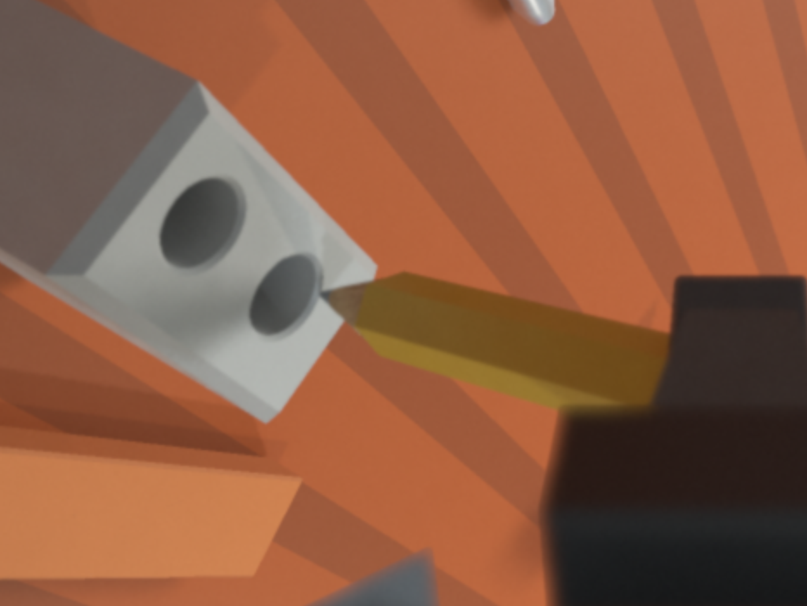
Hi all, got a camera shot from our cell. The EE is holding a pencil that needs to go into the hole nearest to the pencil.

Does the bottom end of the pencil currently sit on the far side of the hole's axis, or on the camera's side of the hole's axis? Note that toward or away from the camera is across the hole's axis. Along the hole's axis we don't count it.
Far side
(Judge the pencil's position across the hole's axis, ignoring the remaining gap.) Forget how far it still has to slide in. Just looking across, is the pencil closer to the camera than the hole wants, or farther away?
farther away
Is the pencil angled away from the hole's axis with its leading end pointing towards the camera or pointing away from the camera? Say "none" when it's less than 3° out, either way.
Away
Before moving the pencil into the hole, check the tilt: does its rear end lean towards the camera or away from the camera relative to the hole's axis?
Towards
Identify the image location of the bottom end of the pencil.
(323, 294)
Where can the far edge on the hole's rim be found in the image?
(310, 309)
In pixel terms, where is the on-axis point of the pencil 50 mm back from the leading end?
(602, 370)
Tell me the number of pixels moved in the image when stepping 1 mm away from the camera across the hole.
5.1
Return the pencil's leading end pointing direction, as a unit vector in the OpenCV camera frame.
[-0.74, -0.13, 0.66]
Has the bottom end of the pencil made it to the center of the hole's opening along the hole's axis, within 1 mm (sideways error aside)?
Yes
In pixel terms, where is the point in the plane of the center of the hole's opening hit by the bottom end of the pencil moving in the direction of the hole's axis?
(321, 293)
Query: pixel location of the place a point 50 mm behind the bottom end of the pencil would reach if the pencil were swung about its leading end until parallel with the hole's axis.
(664, 482)
